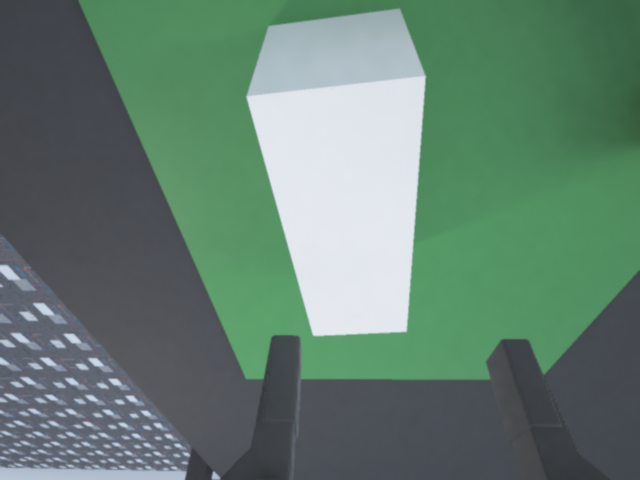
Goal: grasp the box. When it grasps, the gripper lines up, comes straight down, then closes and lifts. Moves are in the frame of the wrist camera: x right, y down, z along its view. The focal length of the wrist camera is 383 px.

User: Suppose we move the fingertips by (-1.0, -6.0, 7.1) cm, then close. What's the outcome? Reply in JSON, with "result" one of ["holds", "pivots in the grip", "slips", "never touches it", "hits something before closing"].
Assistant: {"result": "holds"}

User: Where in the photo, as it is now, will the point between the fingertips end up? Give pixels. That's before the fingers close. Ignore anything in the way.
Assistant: (349, 195)

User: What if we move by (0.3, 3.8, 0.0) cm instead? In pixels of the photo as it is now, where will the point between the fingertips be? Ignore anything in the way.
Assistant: (405, 461)

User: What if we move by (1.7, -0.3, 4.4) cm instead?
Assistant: (414, 315)
